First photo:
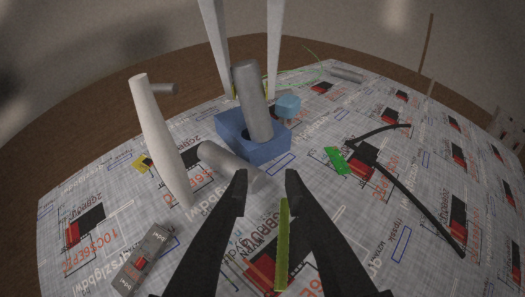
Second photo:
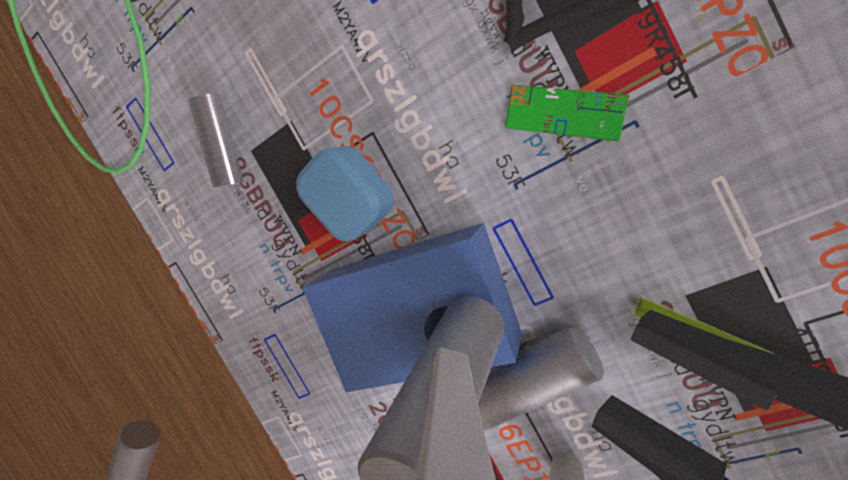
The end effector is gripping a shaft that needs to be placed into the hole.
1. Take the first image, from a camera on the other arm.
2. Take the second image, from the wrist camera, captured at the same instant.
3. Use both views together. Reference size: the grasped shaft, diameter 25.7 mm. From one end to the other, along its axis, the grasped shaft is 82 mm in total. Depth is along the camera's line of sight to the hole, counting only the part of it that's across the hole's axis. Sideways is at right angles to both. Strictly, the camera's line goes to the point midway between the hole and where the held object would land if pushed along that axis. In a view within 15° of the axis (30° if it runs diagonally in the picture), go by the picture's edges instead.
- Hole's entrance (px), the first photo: [252, 133]
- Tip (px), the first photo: [262, 136]
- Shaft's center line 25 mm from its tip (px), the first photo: [257, 116]
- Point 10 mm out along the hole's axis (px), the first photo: [252, 126]
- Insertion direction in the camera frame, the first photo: [0.01, 0.75, 0.66]
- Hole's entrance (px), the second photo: [451, 333]
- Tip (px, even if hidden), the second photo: [475, 320]
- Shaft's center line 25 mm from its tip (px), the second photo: [457, 357]
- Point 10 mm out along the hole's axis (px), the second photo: [445, 343]
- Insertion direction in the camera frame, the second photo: [0.31, -0.25, 0.92]
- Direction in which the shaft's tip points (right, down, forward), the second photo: [0.36, -0.41, 0.84]
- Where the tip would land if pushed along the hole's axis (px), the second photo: [476, 318]
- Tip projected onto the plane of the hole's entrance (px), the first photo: [262, 138]
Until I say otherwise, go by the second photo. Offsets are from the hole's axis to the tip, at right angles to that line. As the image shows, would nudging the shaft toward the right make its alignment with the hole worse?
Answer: Yes
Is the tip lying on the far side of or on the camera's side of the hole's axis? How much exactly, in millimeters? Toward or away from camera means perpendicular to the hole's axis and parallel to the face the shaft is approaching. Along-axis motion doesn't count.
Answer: 12 mm to the camera's side
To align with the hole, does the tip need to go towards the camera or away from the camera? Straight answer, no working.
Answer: Away
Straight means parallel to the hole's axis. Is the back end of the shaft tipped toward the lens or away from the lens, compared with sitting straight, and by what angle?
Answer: Away from the lens, 11°
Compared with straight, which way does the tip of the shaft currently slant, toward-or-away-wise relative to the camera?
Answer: Toward the camera
